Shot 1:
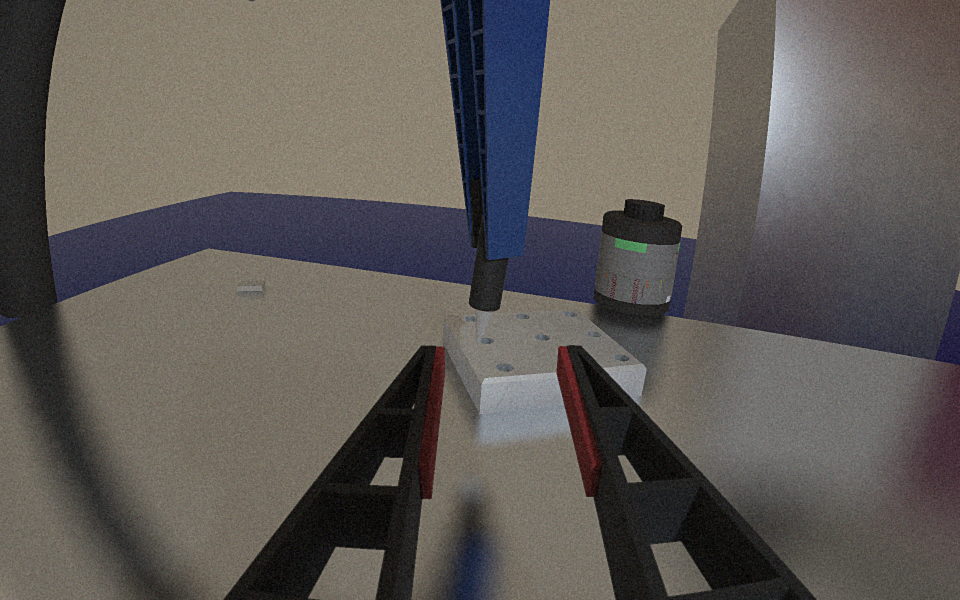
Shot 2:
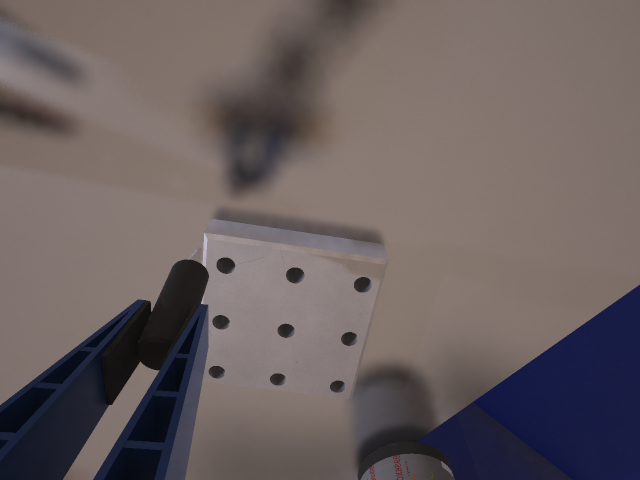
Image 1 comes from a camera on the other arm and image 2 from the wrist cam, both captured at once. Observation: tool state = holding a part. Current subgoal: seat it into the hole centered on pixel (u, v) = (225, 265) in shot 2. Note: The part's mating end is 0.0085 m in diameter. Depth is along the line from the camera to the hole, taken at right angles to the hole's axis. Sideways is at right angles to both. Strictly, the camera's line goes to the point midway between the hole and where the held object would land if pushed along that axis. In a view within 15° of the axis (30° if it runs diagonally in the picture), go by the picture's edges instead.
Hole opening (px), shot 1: (504, 367)
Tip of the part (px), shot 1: (478, 342)
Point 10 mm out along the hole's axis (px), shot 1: (506, 348)
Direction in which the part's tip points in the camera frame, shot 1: [-0.15, 0.95, 0.28]
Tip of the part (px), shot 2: (199, 249)
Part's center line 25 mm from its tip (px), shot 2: (185, 286)
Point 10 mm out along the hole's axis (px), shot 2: (221, 276)
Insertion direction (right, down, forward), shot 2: [-0.01, -0.43, 0.90]
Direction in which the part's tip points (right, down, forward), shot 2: [-0.03, -0.53, 0.85]
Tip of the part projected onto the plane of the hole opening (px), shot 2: (209, 231)
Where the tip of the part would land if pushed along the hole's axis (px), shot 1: (476, 377)
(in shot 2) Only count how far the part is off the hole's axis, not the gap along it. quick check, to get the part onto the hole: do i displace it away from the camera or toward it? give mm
away from the camera, 13.4 mm
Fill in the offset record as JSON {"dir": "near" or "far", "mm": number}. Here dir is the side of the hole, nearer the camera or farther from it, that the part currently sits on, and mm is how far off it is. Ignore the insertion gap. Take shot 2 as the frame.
{"dir": "near", "mm": 13.4}
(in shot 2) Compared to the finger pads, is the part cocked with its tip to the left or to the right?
Left
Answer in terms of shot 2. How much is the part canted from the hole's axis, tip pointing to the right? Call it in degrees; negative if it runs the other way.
-3.9
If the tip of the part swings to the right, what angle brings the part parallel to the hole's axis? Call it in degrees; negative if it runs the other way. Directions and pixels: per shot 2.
3.9
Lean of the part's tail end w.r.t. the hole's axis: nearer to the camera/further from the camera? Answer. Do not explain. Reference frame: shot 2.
Further
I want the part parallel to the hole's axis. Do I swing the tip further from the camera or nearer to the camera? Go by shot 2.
Further
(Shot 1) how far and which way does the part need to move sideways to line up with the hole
13.2 mm right
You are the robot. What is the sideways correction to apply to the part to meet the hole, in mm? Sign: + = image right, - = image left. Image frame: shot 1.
+13.2 mm
